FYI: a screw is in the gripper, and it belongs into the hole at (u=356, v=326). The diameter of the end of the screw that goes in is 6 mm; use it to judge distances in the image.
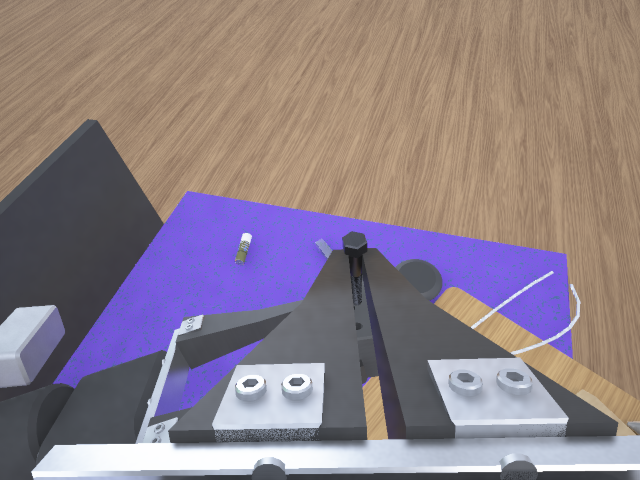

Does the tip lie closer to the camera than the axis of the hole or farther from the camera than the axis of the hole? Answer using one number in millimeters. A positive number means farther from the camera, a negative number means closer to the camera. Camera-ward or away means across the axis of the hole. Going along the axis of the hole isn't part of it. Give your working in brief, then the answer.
Tip at [355, 301], hole at [356, 326]
Gap along the axis ≈ 27.3 mm
Pushed straight in, it lands at [357, 346]
Its miss has a component of 20.3 px closer to the camera
Scale that way ≈ 1.17 px/mm
Offset = 20.3 / 1.17 = 17.4 mm
Answer: -17.4
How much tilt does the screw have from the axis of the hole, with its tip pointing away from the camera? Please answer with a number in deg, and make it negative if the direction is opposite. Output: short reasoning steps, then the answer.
If it were straight, the screw would be seen about 58° from end-on
It's seen about 36° from end-on
Its rear end leans 58 - 36 = 22° closer to the camera, so its tip points farther from the camera
Answer: 22
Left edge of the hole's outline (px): [350, 326]
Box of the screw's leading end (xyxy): [349, 296, 361, 305]
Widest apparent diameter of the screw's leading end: 12 px
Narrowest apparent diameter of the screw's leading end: 10 px
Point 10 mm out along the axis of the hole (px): [355, 310]
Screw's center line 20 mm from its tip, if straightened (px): [354, 264]
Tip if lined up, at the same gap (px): [355, 283]
